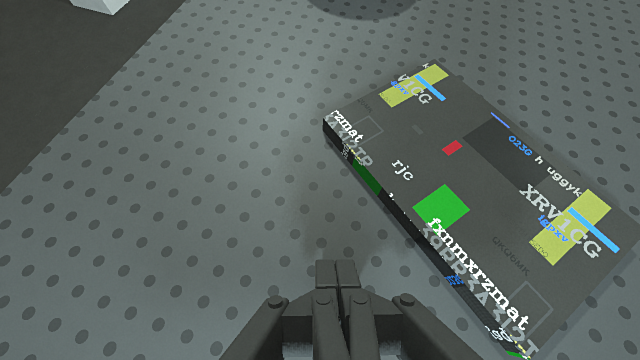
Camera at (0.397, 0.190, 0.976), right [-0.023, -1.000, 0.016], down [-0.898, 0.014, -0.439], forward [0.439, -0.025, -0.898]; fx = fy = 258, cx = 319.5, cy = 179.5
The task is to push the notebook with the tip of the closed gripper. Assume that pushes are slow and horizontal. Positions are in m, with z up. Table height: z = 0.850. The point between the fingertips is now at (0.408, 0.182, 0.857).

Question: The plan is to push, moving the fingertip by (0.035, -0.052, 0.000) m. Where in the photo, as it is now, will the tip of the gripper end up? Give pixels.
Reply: (436, 201)

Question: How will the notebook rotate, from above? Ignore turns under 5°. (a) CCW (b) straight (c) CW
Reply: b

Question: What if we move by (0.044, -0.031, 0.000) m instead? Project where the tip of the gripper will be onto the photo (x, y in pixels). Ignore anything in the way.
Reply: (391, 185)

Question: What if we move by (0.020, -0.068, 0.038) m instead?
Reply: (538, 199)
